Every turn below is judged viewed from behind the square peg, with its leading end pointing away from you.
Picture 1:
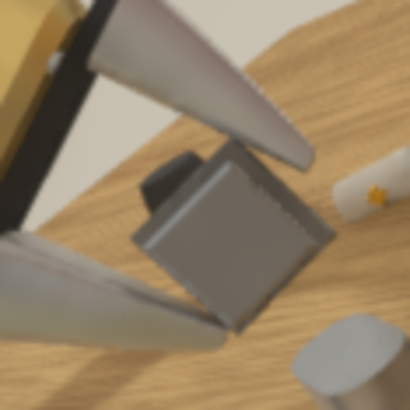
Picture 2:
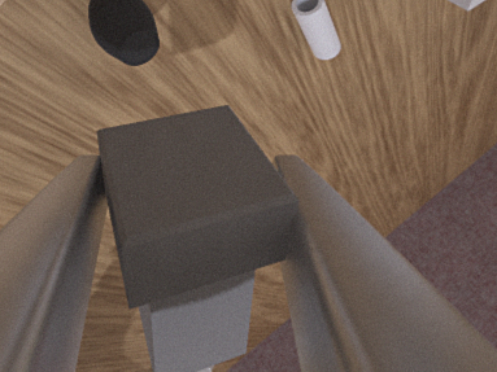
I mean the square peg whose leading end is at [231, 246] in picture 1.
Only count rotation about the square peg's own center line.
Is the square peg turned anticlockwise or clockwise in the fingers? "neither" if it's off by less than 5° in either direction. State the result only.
anticlockwise
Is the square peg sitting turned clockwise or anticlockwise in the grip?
anticlockwise
